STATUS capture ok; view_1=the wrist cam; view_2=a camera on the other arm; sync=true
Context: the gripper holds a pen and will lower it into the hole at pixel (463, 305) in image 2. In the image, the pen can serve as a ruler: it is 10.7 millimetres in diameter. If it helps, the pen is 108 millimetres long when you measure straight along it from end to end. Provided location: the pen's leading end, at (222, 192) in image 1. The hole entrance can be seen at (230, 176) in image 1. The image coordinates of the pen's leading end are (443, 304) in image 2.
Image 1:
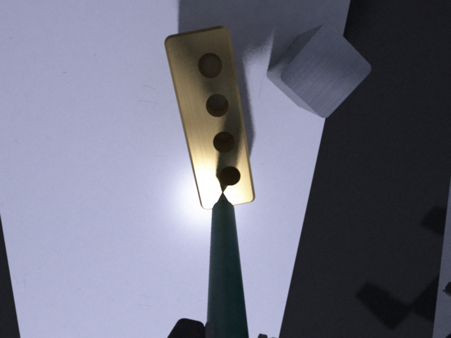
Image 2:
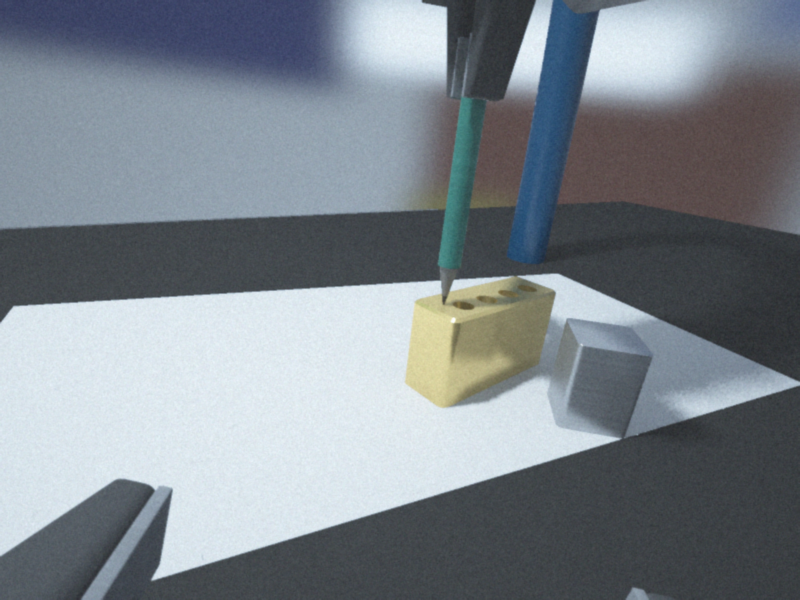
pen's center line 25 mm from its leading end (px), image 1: (223, 215)
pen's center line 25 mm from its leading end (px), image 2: (450, 255)
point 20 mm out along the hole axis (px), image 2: (469, 267)
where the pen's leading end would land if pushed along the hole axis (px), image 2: (443, 304)
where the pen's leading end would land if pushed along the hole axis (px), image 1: (222, 192)
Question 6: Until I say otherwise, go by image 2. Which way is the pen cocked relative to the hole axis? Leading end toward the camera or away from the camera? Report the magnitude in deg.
0°
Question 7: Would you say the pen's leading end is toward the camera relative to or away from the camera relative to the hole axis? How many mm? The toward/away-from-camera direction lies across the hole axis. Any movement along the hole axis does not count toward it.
3.2 mm toward
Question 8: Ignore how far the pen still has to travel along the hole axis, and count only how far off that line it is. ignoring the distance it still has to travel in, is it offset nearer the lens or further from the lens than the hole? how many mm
nearer the lens, 3.2 mm
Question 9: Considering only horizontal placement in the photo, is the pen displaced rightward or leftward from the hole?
It's displaced leftward.
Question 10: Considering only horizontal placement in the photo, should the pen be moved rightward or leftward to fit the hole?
It should be moved rightward.
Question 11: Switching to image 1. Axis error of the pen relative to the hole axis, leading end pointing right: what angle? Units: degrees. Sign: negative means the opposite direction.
0
